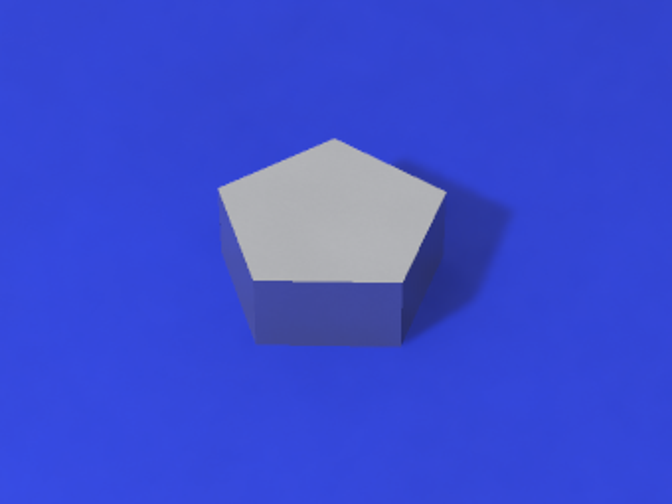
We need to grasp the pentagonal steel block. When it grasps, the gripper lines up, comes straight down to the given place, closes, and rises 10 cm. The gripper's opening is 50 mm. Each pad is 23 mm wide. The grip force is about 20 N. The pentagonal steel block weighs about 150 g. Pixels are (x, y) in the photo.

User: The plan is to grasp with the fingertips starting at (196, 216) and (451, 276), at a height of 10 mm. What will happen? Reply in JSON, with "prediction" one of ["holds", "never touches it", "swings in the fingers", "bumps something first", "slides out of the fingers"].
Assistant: {"prediction": "holds"}
